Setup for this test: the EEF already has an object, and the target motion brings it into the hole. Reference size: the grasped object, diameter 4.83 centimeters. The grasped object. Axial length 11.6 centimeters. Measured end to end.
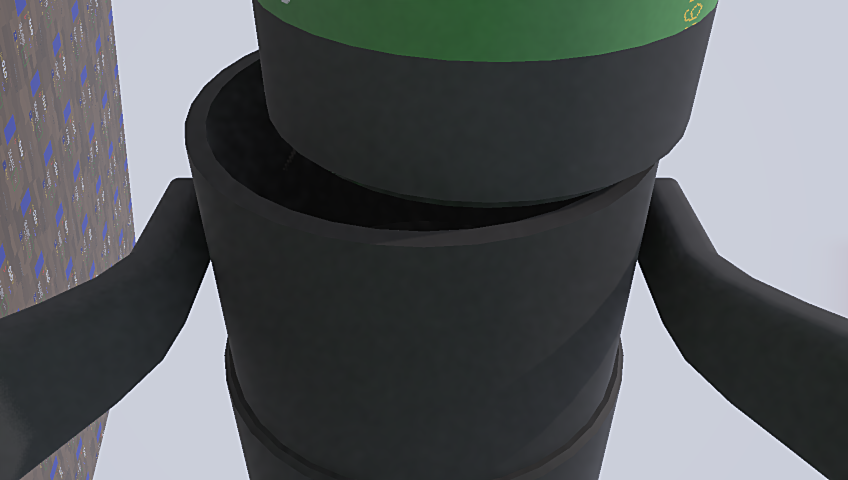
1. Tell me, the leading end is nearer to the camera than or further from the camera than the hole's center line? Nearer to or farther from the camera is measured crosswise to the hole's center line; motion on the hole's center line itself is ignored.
further

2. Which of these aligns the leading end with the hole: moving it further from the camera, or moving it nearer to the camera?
nearer

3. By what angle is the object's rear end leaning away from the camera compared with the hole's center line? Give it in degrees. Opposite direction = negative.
0.0

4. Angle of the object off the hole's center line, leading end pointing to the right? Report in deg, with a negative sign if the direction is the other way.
0.0

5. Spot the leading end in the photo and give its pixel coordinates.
[474, 100]

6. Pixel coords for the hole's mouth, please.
[423, 103]

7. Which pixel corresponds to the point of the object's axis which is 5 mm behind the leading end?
[476, 61]

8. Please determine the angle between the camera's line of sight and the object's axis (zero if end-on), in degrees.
63.2 degrees

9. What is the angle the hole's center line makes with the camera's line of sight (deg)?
62.9 degrees

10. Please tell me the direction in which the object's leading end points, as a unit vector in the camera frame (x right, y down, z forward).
[0.00, 0.79, 0.61]

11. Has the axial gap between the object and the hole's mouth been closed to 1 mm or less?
yes

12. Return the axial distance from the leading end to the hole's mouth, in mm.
0.2 mm

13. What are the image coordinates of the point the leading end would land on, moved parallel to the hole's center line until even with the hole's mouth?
[474, 101]

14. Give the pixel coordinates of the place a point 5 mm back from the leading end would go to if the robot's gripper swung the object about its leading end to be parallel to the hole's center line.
[476, 61]
